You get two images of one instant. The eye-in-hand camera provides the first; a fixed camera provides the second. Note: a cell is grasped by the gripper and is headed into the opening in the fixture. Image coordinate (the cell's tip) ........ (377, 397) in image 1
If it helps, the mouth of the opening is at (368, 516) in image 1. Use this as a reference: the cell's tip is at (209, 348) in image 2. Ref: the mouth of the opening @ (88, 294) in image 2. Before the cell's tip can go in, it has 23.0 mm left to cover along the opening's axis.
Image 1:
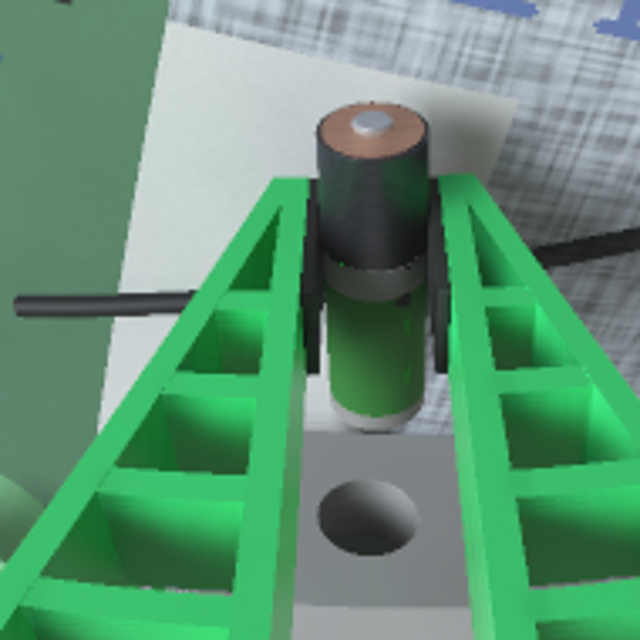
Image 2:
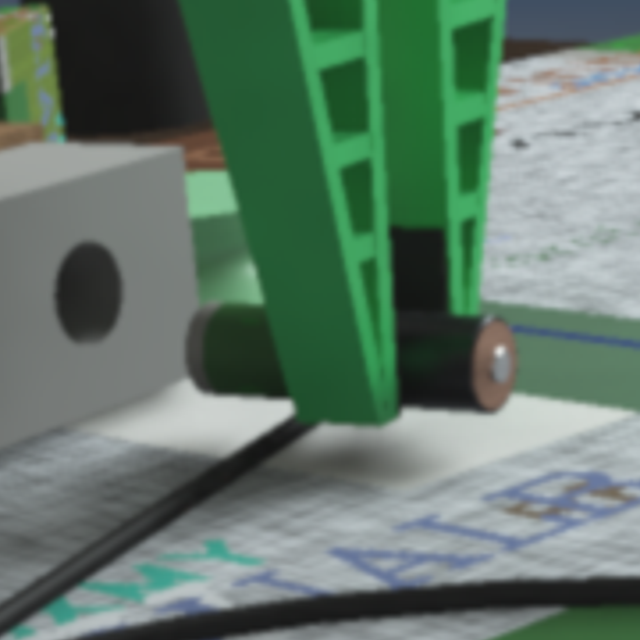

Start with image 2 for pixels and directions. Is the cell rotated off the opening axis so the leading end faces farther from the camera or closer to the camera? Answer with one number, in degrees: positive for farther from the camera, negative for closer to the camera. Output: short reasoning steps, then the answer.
If it were straight, the cell would be seen about 51° from end-on
It's seen about 56° from end-on
Its tail end leans 56 - 51 = 5° farther from the camera, so its leading end points closer to the camera
Final answer: -5
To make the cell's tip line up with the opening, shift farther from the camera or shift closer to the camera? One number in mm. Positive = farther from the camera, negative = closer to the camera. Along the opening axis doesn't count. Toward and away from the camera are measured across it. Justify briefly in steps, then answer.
Image 2: leading end at (209, 348), opening at (88, 294)
Image 1: leading end at (377, 397), opening at (368, 516)
Let g be the gap along the axis, d the offset away from image 2's camera, and s the offset downward in image 2
s ≈ 7.0 mm
In image 2 it looks 18.6 mm out along the axis: 0.76 g + 0.65 d - 0.01 s = 18.6
In image 1 it looks -1.0 mm across the axis (right is positive): -0.99 d + 0.15 s = -1.0
Solving: g = 22.8 mm, d = 2.1 mm
Final answer: -2.1
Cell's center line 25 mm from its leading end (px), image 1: (375, 278)
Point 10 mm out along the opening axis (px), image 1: (372, 482)
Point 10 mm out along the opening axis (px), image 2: (138, 297)
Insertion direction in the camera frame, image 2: [-0.82, -0.13, 0.56]
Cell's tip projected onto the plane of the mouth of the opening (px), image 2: (94, 339)
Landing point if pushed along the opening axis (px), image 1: (366, 483)
